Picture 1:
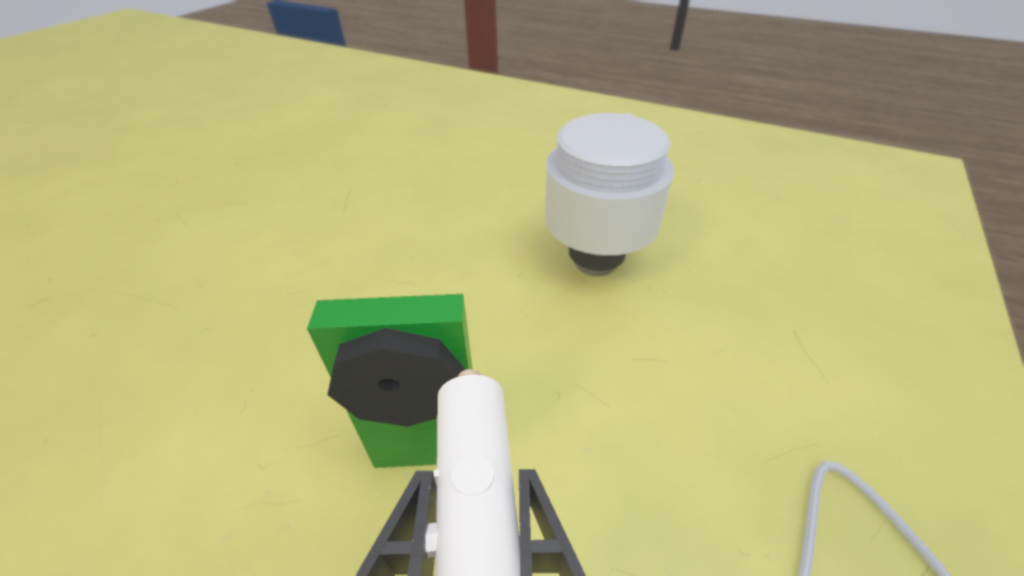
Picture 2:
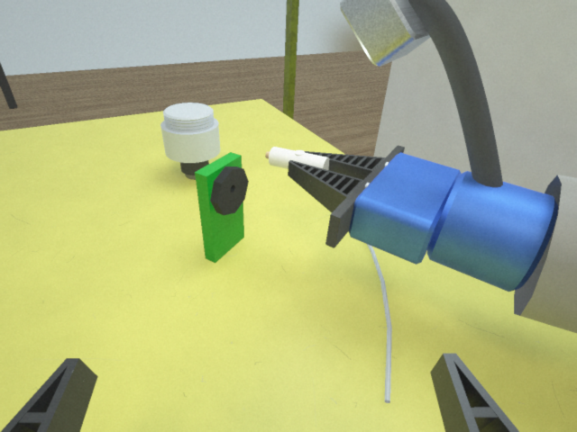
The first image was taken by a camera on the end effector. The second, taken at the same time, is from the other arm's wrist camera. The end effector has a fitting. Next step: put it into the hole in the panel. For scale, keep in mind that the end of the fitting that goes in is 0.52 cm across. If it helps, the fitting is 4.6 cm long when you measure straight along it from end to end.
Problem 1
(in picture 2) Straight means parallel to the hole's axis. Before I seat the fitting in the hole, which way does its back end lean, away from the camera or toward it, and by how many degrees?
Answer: Away from the camera, by 2 degrees.
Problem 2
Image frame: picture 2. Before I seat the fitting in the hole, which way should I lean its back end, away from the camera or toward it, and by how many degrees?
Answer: Toward the camera, by 2 degrees.
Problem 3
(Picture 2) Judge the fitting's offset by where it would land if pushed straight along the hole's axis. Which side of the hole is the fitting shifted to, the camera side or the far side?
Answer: The far side, 8 mm.
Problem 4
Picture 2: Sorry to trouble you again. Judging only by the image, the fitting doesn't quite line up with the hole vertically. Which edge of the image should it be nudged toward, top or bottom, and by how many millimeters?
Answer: Bottom, 31 mm
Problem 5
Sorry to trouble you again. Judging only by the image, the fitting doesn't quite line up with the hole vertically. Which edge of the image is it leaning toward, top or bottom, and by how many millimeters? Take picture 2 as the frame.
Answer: Top, 31 mm
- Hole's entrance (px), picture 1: x=388, y=384
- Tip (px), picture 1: x=469, y=376
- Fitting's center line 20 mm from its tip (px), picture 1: x=474, y=461
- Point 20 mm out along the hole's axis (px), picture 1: x=377, y=454
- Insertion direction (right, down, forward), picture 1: [-0.05, -0.69, 0.72]
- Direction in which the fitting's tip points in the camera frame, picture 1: [-0.11, -0.65, 0.75]
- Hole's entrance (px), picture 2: x=232, y=188
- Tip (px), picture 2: x=266, y=155
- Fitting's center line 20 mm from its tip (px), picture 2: x=291, y=160
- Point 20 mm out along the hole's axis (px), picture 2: x=255, y=196
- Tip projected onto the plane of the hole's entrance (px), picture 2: x=250, y=150
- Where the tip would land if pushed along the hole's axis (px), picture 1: x=470, y=328
